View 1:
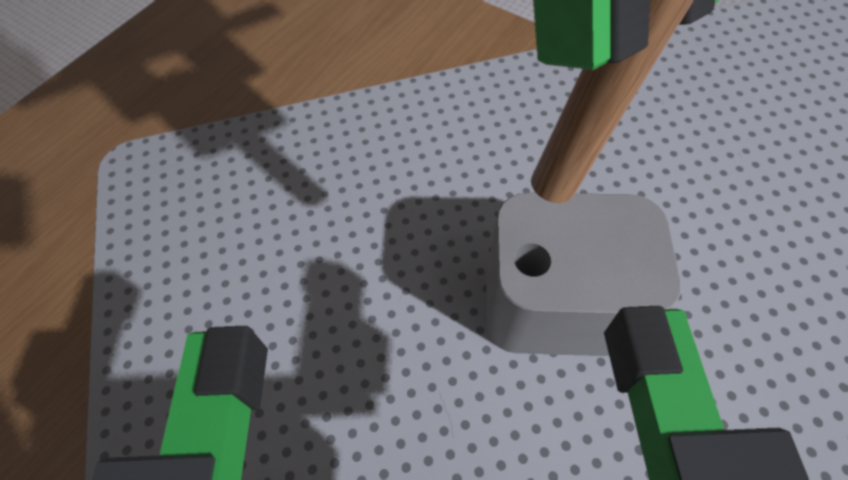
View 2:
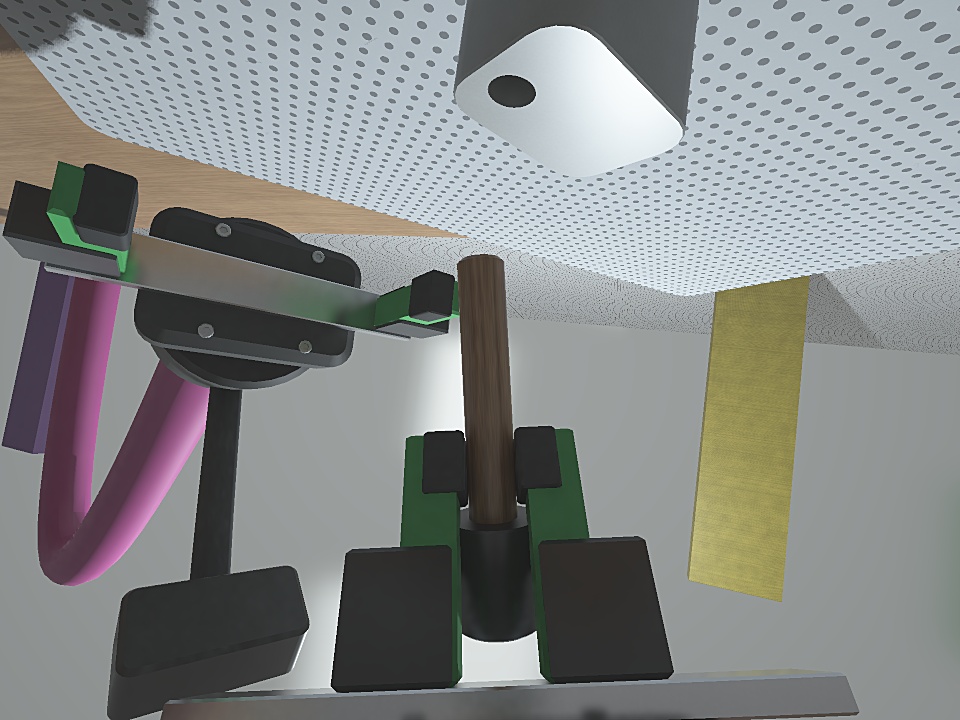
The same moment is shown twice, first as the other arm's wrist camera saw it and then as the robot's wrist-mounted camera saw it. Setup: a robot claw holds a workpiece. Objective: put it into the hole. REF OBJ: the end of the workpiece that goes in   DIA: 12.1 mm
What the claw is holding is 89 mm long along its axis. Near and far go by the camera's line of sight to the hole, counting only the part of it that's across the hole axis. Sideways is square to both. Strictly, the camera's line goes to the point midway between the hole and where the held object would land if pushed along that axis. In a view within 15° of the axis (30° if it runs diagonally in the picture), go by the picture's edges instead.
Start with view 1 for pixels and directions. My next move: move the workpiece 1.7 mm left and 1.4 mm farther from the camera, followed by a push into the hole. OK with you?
Not yet. That move goes the wrong way. Swing the workpiece's rear end 7 degrees left and 9 degrees closer to the camera, pivoting on its tip. Move the workpiece 1.7 mm right and 1.4 mm farther from the camera. Then push it straight in.
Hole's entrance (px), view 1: (532, 259)
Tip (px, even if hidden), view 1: (551, 187)
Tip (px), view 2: (480, 259)
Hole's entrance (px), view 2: (511, 92)
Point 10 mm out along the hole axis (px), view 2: (506, 128)
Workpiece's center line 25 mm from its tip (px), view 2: (485, 357)
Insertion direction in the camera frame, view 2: [0.14, -0.99, 0.07]
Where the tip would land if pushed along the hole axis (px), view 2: (504, 89)
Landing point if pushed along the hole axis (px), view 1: (526, 261)
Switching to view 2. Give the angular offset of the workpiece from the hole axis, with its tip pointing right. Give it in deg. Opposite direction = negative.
-11
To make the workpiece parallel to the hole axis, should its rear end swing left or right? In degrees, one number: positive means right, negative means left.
-11
